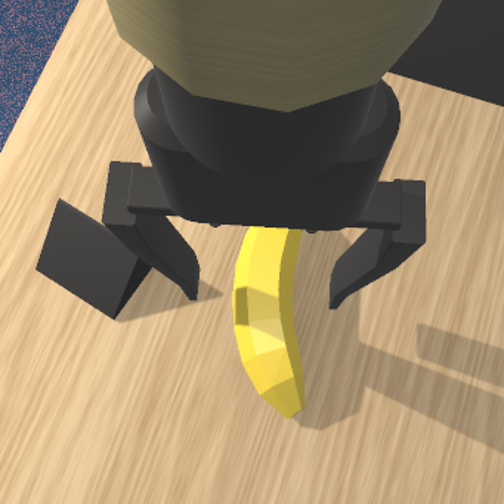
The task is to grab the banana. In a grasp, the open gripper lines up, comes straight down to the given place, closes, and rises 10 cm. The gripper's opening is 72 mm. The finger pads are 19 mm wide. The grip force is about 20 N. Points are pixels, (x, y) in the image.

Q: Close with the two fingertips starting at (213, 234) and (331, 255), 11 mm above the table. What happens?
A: It's held firmly, and lifts cleanly.
